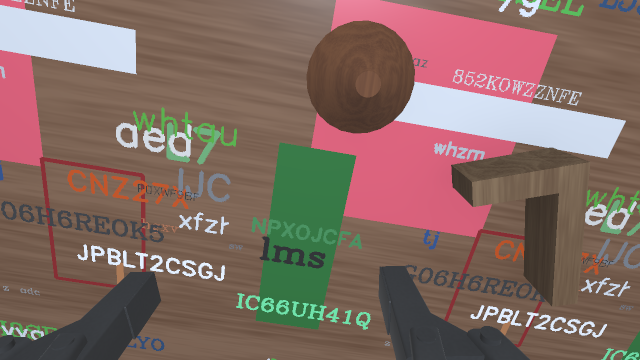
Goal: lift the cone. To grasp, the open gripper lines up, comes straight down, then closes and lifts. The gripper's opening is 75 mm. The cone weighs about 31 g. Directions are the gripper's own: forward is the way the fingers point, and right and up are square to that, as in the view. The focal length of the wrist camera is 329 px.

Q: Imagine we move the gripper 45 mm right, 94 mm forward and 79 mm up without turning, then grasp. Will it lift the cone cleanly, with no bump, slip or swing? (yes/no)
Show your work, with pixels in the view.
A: Open fingertips: (297, 43) and (441, 38)
Their height above the table: 22 mm
Way in: clear.
The fingers overlap it by 3 mm from their tips.
They only catch its edge, so the first finger pushes it aside.
Answer: no
